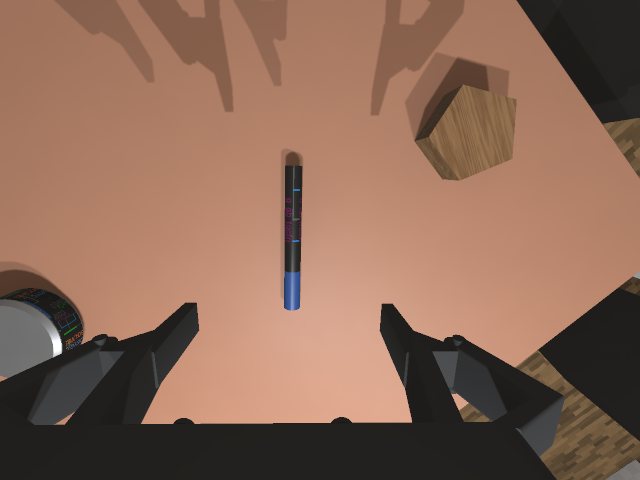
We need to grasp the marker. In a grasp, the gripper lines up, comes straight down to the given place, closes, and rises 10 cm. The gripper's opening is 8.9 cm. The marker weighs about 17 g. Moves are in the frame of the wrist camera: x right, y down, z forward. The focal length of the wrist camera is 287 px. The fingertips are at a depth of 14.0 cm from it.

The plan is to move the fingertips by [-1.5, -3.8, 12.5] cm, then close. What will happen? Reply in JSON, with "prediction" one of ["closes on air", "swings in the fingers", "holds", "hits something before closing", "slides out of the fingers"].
{"prediction": "closes on air"}

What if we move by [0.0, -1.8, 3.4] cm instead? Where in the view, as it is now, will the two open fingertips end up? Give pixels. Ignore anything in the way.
[222, 271] and [369, 272]

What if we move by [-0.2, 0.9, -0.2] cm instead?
[192, 336] and [377, 336]
